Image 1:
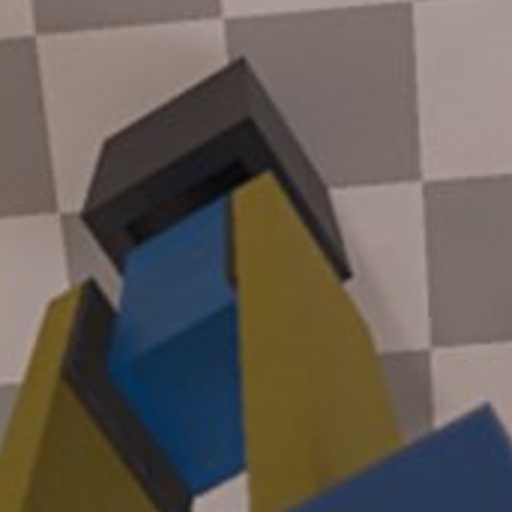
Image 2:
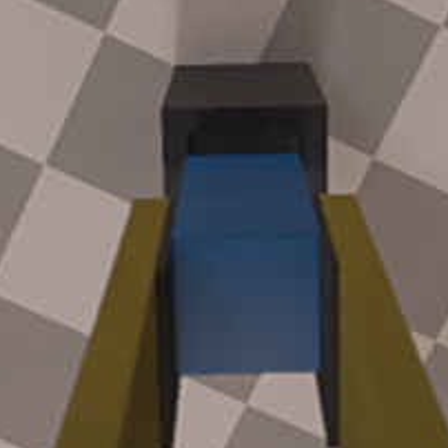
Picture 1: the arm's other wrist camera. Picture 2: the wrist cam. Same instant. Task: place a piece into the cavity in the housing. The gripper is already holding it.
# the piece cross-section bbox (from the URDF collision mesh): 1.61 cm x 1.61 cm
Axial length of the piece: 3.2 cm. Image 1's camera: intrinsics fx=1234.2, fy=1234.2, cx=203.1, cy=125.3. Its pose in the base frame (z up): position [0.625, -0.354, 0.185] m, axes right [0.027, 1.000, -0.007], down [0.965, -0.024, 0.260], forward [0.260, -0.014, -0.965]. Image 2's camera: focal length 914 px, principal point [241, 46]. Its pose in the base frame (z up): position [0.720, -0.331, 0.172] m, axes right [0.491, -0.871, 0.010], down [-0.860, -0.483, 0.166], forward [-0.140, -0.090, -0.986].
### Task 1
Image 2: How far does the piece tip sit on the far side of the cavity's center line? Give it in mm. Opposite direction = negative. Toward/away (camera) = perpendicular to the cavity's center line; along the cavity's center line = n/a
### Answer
0.0
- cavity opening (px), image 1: [217, 247]
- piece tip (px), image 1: [220, 272]
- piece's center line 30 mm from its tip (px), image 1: [222, 388]
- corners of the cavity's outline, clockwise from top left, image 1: [122, 226], [239, 156], [311, 267], [195, 334]
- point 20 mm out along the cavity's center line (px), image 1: [218, 310]
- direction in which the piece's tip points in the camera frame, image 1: [0.01, -0.26, 0.97]
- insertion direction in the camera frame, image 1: [0.01, -0.26, 0.97]
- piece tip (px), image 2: [243, 208]
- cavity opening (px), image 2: [245, 187]
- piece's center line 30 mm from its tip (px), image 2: [246, 299]
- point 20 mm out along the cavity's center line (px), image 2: [248, 235]
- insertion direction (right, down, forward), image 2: [-0.01, -0.17, 0.99]
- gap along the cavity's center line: 9.4 mm
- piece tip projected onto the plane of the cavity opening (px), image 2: [242, 188]
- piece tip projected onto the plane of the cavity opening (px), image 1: [220, 245]
